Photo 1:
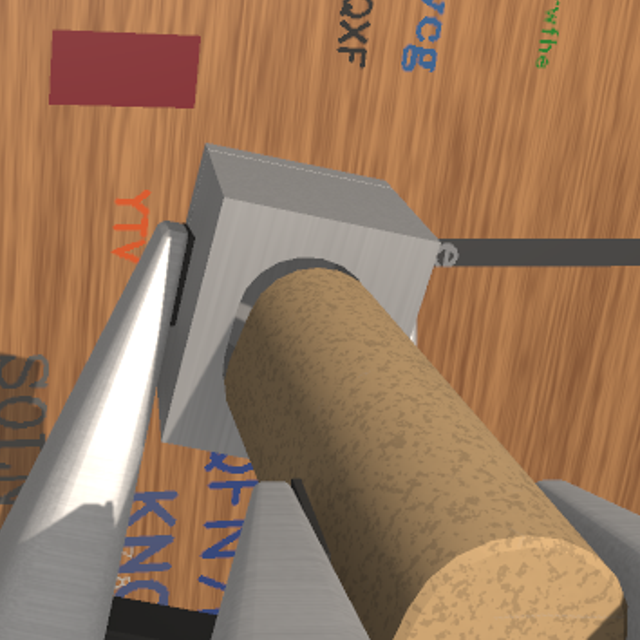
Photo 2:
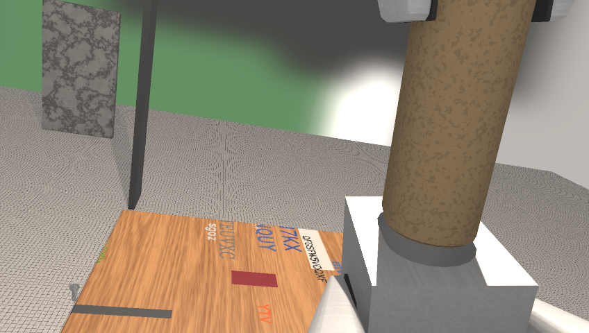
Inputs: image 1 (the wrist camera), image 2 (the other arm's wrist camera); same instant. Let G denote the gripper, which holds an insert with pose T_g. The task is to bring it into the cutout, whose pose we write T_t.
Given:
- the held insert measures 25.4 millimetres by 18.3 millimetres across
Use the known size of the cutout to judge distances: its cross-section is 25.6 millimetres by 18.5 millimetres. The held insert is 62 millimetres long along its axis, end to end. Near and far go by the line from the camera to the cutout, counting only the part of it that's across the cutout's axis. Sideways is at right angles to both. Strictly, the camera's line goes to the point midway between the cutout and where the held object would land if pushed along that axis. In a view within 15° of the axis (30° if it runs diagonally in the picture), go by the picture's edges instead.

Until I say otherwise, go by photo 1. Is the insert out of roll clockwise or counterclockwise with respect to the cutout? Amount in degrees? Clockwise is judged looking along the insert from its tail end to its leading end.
Clockwise, 8°
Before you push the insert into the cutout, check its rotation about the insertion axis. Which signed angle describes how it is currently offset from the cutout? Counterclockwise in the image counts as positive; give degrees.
-8°
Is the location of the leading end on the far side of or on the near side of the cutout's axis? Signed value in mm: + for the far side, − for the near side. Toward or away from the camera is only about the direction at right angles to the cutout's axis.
-0.1
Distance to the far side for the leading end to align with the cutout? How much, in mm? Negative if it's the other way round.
0.1
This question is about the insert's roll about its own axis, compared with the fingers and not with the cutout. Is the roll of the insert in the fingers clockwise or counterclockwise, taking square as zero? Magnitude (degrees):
Clockwise, 20°
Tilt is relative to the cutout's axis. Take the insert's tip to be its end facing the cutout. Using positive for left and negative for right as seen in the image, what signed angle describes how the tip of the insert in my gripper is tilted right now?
4°
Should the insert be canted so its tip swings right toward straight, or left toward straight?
Right
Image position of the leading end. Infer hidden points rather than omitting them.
(301, 355)
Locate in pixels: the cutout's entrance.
(296, 345)
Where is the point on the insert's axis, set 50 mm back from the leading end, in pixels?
(439, 585)
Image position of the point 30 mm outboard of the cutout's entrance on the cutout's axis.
(341, 459)
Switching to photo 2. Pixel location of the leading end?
(425, 218)
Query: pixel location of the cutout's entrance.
(423, 232)
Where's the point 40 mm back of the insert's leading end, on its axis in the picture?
(465, 23)
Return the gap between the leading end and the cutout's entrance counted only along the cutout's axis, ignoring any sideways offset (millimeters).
3.4 mm
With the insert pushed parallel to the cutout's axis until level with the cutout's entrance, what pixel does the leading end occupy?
(423, 232)
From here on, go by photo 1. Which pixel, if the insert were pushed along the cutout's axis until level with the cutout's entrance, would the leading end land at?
(297, 344)
